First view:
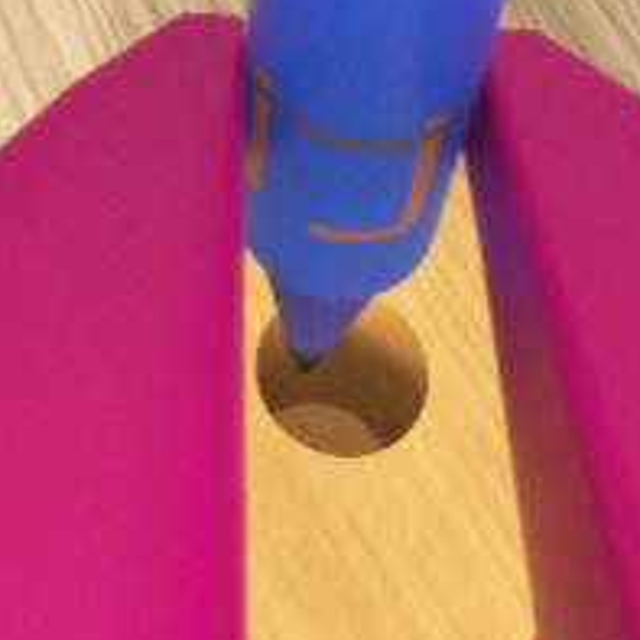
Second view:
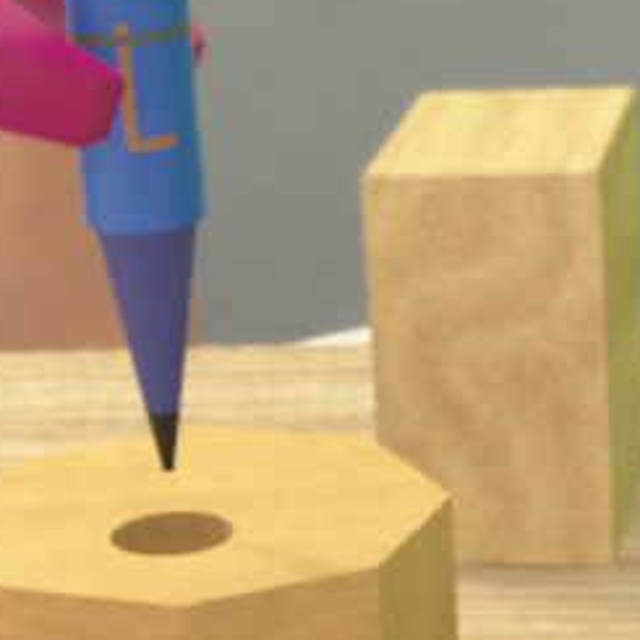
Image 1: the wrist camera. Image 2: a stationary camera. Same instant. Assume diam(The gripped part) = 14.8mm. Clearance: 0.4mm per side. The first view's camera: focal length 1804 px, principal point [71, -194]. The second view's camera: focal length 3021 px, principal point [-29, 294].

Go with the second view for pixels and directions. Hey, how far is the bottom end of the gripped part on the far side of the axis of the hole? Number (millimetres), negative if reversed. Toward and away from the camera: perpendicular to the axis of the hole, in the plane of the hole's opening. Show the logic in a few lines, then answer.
The second view: bottom at [168, 470], hole at [172, 533]
The first view: bottom at [304, 365], hole at [341, 370]
Let g be the gap along the axis, d the offset away from the second view's camera, and s the offset to the right in the second view
s ≈ 0.2 mm
In the second view it looks 7.8 mm out along the axis: 0.94 g + 0.35 d = 7.8
In the first view it looks -0.5 mm out along the axis: 0.37 g - 0.68 d + 0.64 s = -0.5
Solving: g = 6.6 mm, d = 4.5 mm
Answer: 4.5
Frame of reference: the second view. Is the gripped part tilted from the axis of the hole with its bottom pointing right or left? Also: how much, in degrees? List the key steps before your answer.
Bottom at [168, 470]
50 mm back along its center line: [133, 75]
If it were straight, that would be at [137, 75]
The difference has a component of 3.7 px left
At about 8.36 px/mm, that's 3.7 / 8.36 = 0.4 mm
Its rear end leans asin(0.4 / 50) = 0° that way
Answer: 0°
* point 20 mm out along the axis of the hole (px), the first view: [362, 279]
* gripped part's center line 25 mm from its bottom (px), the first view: [326, 245]
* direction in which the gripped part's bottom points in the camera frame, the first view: [0.03, 0.61, 0.79]
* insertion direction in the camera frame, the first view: [0.03, 0.62, 0.79]
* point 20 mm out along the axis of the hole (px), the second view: [159, 379]
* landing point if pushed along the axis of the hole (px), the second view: [172, 521]
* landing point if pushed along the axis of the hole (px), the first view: [299, 393]
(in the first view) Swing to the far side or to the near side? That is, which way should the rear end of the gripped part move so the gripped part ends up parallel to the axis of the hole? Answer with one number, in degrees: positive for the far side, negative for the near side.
1
